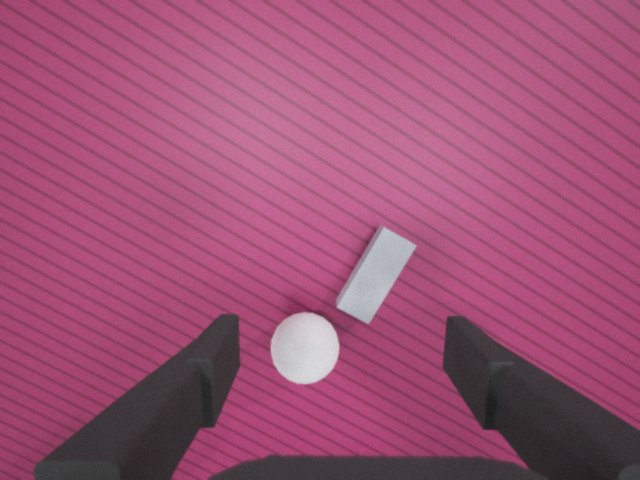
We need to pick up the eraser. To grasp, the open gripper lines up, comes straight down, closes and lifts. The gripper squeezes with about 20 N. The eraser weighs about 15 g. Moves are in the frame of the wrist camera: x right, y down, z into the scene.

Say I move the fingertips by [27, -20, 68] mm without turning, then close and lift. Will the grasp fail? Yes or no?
Yes

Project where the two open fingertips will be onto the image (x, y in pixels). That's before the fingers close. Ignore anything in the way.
[312, 273] and [447, 274]

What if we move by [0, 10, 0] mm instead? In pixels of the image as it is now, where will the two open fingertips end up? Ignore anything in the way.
[239, 364] and [444, 366]

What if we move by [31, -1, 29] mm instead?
[317, 320] and [485, 321]
